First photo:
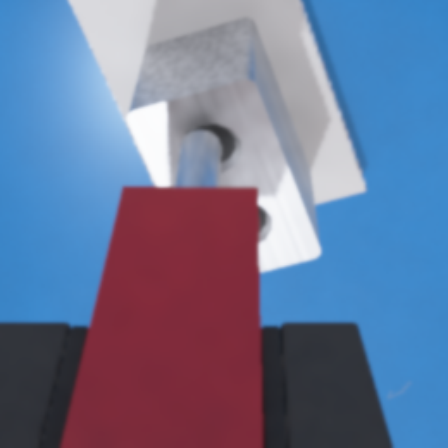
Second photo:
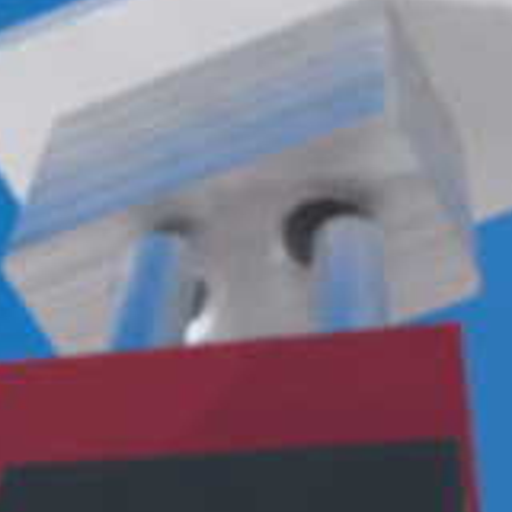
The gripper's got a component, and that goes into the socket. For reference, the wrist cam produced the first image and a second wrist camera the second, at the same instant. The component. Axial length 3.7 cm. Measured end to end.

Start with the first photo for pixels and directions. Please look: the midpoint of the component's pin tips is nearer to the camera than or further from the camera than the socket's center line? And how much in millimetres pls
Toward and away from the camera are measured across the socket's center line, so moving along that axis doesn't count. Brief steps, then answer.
The first photo: tip at (201, 188), socket at (227, 187)
The second photo: tip at (255, 254), socket at (243, 275)
Let g be the gap along the axis, d the offset away from the first photo's camera, and s the offset to the right in the first photo
s ≈ -3.1 mm
In the first photo it looks 0.2 mm out along the axis: 0.71 g + 0.7 d + 0.02 s = 0.2
In the second photo it looks 0.6 mm across the axis (right is positive): -0.99 d + 0.15 s = 0.6
Solving: g = 1.4 mm, d = -1.1 mm
Answer: nearer, 1.1 mm

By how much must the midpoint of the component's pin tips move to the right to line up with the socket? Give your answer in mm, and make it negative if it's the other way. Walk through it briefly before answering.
Tip at (201, 188), socket at (227, 187)
Gap along the axis ≈ 1.4 mm
Pushed straight in, it lands at (202, 178)
Its miss has a component of 25.2 px to the left
Scale that way ≈ 8.18 px/mm
Offset = 25.2 / 8.18 = 3.1 mm
Answer: 3.1

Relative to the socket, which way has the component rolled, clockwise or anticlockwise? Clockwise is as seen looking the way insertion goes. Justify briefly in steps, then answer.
Across its tip, its midline runs from (183, 187) to (220, 188)
Matched to the socket, that would run from (184, 192) to (219, 183)
So it's rolled about 19° clockwise
Answer: clockwise
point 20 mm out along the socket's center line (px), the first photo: (220, 367)
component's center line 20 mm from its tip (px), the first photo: (185, 373)
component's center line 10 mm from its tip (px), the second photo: (241, 399)
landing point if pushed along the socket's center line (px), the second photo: (257, 236)

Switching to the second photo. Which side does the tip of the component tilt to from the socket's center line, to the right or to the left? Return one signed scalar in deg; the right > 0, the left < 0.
0
